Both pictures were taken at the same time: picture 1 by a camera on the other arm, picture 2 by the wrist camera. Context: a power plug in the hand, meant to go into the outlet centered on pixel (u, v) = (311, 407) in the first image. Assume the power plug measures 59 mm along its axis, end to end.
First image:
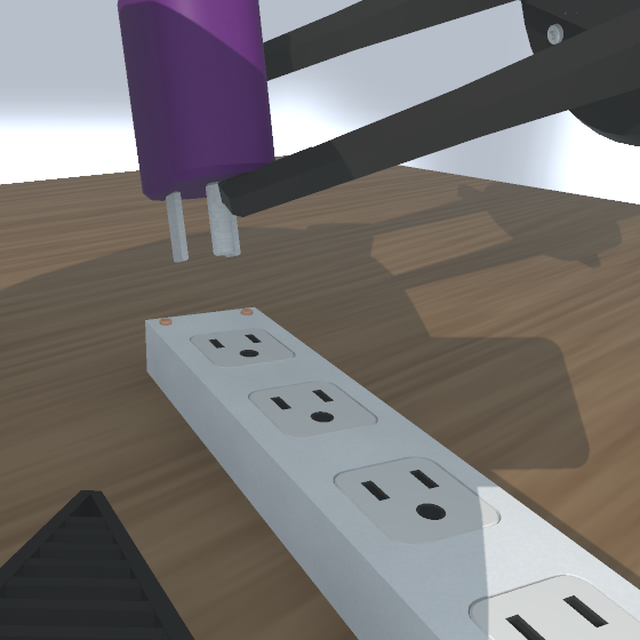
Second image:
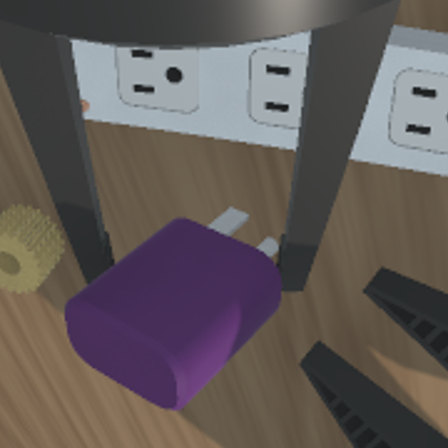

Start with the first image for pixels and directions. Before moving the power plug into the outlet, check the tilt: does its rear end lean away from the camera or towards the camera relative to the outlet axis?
away
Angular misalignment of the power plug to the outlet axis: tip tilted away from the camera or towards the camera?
towards
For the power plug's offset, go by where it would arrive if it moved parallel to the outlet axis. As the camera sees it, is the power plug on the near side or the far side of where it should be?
the near side
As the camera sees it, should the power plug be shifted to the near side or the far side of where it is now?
the far side
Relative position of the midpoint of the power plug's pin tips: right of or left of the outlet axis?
left
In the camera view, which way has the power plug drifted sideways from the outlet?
To the left
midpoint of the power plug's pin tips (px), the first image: (215, 257)
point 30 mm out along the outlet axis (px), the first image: (319, 297)
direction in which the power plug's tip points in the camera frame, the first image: [0.12, 0.98, 0.17]
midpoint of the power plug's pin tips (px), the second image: (254, 236)
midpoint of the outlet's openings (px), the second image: (293, 91)
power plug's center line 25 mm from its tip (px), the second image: (203, 283)
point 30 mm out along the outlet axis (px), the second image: (272, 134)
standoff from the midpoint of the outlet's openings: 42 mm
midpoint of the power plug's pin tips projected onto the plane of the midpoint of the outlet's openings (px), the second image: (285, 164)
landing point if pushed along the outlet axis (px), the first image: (213, 422)
